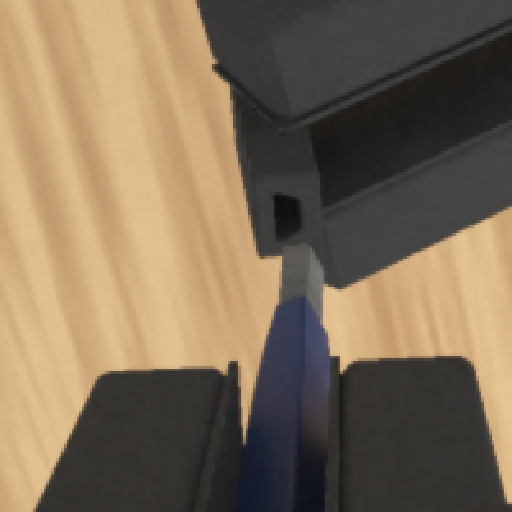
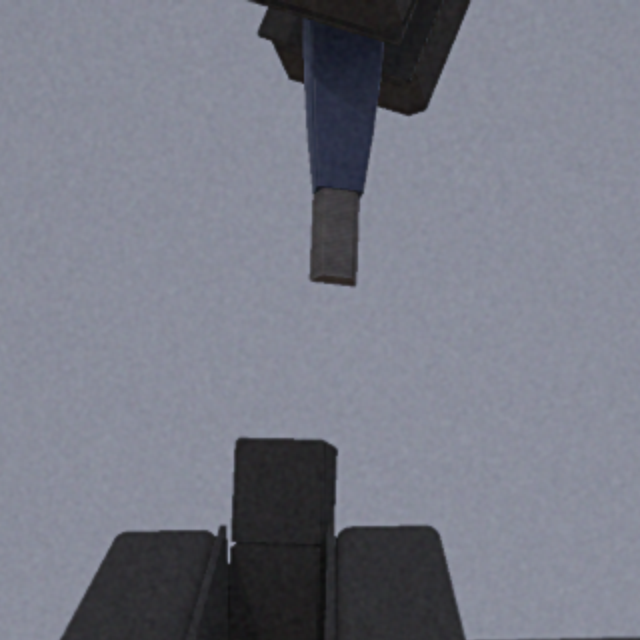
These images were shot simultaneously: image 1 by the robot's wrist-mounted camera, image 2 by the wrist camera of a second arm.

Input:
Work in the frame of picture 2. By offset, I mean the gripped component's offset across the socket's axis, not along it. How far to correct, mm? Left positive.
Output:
4 mm
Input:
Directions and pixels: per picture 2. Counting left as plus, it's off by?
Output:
-4 mm
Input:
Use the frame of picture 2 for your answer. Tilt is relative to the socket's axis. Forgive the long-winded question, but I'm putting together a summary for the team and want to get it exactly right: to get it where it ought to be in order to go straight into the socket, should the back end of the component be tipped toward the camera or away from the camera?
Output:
Toward
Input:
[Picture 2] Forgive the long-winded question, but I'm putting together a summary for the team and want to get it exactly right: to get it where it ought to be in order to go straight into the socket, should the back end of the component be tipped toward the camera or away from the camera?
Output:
Toward
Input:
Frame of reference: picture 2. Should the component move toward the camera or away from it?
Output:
away
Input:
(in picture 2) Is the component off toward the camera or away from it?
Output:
toward
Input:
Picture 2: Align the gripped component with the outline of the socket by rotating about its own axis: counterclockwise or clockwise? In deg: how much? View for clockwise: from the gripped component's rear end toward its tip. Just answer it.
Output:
Clockwise, 22°
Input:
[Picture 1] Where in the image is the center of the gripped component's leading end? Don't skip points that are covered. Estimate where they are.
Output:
[305, 262]
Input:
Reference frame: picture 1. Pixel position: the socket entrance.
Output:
[288, 216]
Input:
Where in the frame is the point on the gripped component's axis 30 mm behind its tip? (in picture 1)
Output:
[292, 483]
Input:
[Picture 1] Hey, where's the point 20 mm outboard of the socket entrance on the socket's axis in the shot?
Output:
[315, 328]
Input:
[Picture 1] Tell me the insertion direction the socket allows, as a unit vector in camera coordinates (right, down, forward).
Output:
[-0.17, -0.54, 0.83]
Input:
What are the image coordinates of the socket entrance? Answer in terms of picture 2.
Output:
[287, 441]
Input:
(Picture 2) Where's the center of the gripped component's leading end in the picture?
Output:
[335, 280]
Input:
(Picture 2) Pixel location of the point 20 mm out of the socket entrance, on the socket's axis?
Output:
[295, 236]
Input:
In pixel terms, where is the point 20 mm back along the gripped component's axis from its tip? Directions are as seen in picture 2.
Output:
[342, 90]
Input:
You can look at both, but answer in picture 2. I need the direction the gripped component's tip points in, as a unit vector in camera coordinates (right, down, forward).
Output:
[-0.03, 0.98, -0.20]
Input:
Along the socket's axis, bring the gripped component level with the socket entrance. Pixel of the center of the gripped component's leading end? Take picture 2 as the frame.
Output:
[328, 442]
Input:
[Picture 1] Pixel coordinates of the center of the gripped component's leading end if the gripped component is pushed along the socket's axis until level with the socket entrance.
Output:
[285, 178]
